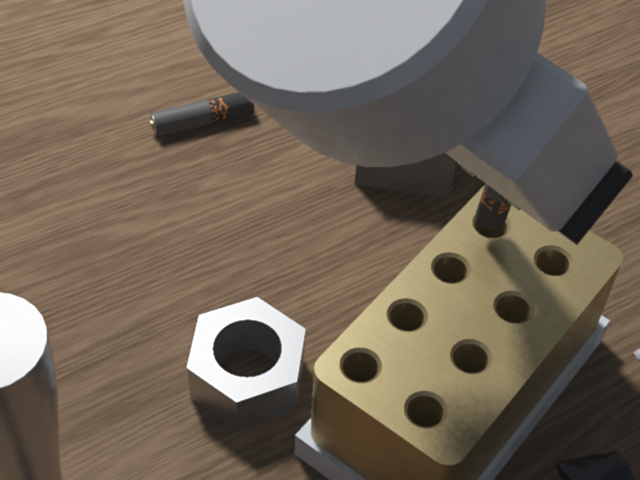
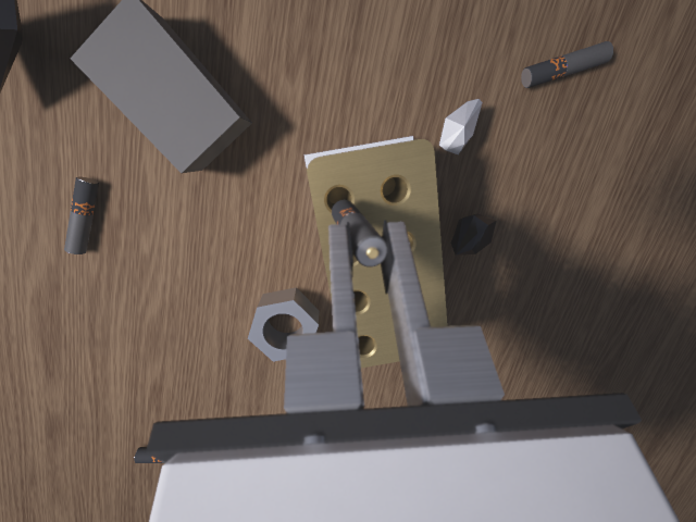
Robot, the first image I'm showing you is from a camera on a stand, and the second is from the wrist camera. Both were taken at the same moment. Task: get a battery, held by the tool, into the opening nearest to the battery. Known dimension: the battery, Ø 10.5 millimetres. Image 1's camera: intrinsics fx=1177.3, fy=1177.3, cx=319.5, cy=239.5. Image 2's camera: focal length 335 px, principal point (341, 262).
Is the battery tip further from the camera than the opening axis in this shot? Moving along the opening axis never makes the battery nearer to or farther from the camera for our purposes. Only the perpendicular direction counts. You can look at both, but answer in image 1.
no

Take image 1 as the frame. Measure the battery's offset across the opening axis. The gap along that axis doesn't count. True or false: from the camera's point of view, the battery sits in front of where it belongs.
True

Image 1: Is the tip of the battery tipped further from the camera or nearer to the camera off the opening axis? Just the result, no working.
further

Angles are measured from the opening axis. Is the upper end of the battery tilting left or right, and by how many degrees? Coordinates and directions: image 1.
Right, 3 degrees

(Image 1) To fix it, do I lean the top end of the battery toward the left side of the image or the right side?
Left side
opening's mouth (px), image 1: (491, 223)
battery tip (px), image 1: (490, 216)
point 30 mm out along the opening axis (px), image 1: (505, 166)
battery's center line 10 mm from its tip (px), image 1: (495, 202)
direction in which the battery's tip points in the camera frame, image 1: [-0.04, 0.46, 0.89]
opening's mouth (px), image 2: (339, 200)
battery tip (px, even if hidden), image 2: (343, 211)
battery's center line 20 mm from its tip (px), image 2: (354, 226)
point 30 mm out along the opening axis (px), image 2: (343, 211)
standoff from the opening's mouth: 8.2 mm
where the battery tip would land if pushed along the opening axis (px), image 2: (342, 208)
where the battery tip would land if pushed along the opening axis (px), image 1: (487, 231)

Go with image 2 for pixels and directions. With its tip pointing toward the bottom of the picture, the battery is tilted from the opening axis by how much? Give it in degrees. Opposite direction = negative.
-7

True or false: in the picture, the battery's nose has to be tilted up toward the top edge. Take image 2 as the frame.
False
